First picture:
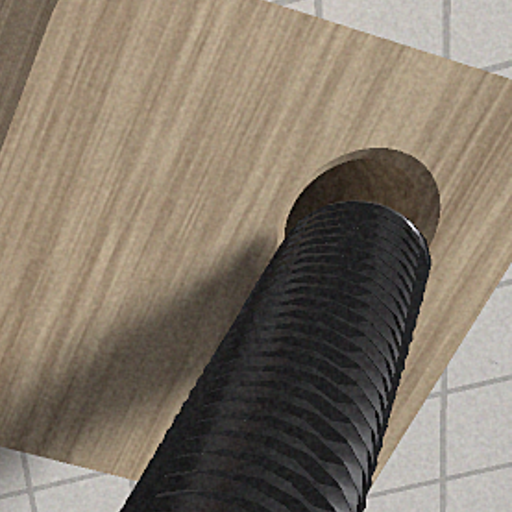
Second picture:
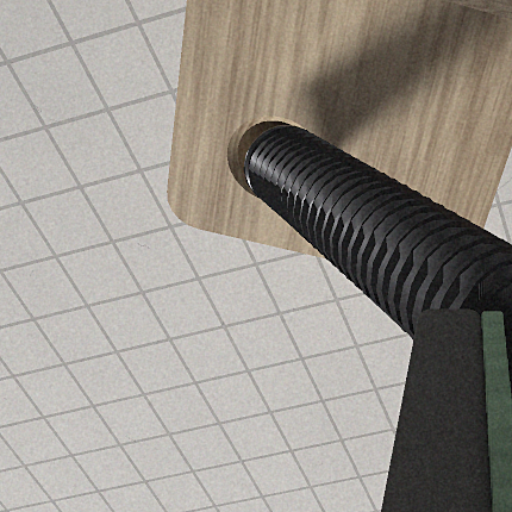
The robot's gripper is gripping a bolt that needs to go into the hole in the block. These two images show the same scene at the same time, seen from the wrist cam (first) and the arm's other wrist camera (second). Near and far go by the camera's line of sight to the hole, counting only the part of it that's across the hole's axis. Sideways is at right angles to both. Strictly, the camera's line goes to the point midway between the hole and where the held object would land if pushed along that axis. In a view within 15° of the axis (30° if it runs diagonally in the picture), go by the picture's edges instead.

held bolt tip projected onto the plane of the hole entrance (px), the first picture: (325, 246)
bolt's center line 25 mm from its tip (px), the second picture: (324, 192)
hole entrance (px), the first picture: (357, 227)
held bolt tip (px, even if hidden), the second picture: (283, 163)
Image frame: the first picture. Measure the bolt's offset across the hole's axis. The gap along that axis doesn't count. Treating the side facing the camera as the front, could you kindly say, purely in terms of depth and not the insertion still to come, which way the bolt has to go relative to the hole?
Toward the back
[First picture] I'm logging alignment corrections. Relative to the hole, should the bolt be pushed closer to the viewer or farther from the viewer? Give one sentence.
It should be pushed farther from the viewer.
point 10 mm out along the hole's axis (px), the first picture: (394, 247)
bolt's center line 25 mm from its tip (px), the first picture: (322, 330)
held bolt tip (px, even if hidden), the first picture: (351, 262)
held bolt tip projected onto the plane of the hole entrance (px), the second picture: (290, 150)
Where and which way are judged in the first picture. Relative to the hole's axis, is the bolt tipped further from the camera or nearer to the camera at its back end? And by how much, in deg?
29° nearer
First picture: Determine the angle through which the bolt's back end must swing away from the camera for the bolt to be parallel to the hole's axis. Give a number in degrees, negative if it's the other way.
29
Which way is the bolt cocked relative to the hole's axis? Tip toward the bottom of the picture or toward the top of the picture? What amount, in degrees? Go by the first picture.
20° up
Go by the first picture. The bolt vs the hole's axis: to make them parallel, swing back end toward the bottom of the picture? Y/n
no
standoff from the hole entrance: 8 mm
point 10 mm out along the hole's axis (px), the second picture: (264, 177)
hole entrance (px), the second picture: (275, 160)
